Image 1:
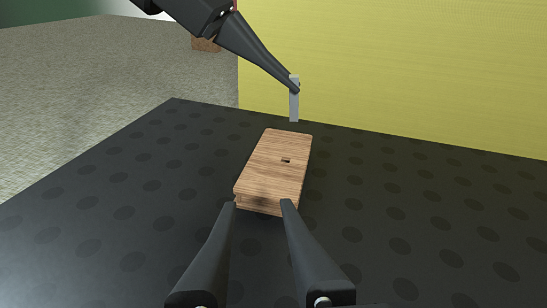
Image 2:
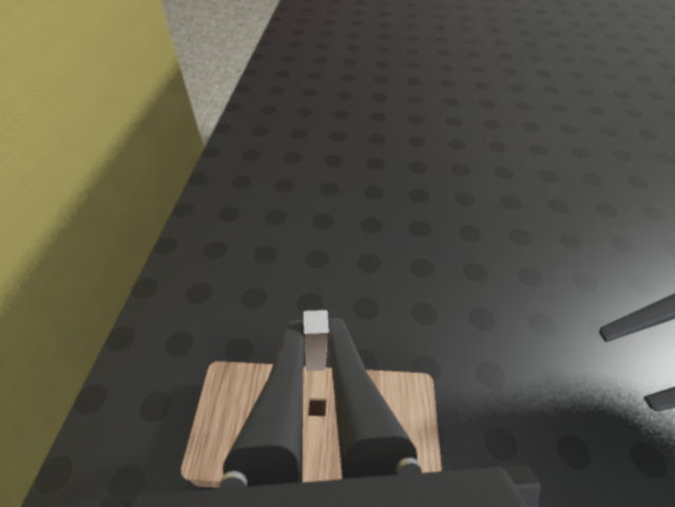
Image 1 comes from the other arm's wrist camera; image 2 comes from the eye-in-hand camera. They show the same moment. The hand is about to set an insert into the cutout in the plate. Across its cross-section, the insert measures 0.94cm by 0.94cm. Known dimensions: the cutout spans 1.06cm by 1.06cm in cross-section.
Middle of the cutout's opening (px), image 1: (285, 159)
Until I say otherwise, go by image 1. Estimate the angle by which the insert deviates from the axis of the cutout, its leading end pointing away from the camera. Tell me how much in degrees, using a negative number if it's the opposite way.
+2
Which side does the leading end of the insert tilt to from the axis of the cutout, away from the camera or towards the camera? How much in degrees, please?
Away, 2 degrees
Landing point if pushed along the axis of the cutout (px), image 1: (289, 160)
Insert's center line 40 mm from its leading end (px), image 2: (315, 328)
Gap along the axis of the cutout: 53 mm
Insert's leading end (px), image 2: (315, 361)
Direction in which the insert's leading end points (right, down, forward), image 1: [0.04, 0.82, 0.57]
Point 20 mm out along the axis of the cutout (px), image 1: (287, 145)
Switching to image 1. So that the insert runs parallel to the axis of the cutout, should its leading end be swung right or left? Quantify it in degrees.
Left, 5 degrees
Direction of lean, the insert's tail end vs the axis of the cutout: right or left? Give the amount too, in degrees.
Left, 5 degrees
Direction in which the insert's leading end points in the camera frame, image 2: [-0.05, 0.56, 0.83]
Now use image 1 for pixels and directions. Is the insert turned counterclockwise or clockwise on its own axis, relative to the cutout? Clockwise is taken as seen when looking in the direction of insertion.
Counterclockwise
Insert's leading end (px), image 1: (293, 119)
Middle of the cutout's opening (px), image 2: (317, 407)
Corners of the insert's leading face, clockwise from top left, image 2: (305, 352), (324, 351), (325, 370), (305, 371)
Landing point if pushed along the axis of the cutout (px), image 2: (318, 398)
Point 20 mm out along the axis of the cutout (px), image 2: (316, 394)
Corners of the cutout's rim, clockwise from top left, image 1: (282, 156), (290, 158), (289, 163), (280, 161)
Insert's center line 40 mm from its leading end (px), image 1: (293, 82)
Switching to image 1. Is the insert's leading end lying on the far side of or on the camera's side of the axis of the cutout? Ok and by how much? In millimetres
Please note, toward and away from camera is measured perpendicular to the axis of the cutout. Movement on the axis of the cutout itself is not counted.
Camera's side, 1 mm
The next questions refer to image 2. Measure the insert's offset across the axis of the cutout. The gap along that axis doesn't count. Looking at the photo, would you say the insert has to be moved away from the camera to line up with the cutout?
No
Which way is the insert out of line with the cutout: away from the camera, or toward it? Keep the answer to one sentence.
It is out of line away from the camera.
